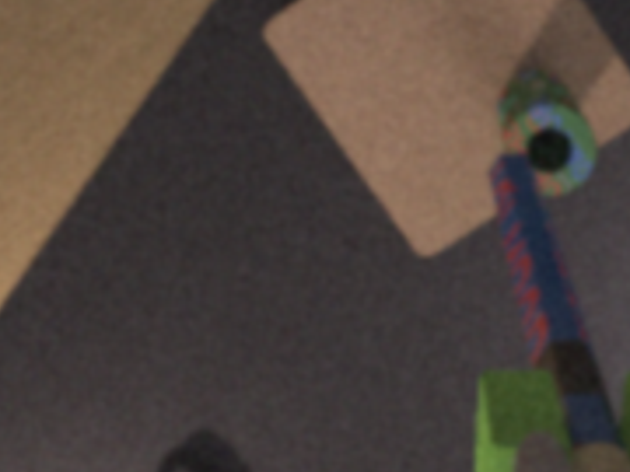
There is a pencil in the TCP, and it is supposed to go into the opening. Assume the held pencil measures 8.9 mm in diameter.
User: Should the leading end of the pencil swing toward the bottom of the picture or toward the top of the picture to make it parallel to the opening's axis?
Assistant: Down

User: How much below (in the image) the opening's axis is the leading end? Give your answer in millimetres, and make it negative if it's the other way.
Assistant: -1.0

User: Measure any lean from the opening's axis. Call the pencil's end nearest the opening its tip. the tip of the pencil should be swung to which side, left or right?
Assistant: right

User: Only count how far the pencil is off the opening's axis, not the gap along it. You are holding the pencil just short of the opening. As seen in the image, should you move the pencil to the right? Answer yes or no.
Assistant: Yes

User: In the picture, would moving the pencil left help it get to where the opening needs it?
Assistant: No

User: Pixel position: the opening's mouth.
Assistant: (549, 149)

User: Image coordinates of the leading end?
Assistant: (505, 150)

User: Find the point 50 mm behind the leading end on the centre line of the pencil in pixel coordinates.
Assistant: (538, 269)

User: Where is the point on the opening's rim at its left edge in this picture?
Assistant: (526, 149)

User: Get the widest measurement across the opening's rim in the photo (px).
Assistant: 47 px

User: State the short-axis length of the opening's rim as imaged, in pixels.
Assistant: 46 px

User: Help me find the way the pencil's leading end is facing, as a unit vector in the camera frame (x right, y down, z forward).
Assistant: [0.01, -0.39, 0.92]

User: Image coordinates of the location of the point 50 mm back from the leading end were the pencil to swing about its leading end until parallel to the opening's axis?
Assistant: (514, 207)

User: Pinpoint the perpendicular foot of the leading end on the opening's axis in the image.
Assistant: (552, 156)

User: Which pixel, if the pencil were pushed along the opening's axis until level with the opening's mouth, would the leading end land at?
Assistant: (504, 144)
